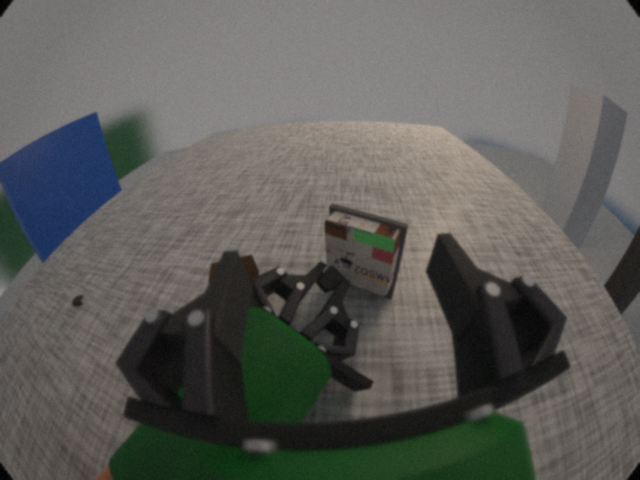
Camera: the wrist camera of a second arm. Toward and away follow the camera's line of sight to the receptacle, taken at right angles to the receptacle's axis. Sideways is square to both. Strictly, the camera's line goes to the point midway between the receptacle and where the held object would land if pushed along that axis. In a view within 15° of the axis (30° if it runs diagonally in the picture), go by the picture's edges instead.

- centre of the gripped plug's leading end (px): (343, 267)
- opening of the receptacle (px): (346, 261)
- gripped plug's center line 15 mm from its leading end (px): (330, 279)
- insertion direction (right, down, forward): [0.53, -0.54, 0.65]
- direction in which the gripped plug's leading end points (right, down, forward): [0.65, -0.49, 0.58]
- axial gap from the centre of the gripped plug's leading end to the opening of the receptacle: 5.5 mm
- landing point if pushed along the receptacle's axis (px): (346, 262)
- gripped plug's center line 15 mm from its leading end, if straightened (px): (332, 280)
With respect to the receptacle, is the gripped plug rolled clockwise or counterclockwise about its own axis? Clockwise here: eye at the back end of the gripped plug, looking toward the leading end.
clockwise
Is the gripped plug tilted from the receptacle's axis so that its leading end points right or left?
right
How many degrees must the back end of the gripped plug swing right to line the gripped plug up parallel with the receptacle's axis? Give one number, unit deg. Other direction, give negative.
8
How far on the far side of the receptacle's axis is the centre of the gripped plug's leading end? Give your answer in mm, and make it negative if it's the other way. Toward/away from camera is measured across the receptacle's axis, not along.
1.3
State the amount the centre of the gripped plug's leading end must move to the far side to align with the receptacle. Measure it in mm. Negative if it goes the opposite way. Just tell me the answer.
-1.3
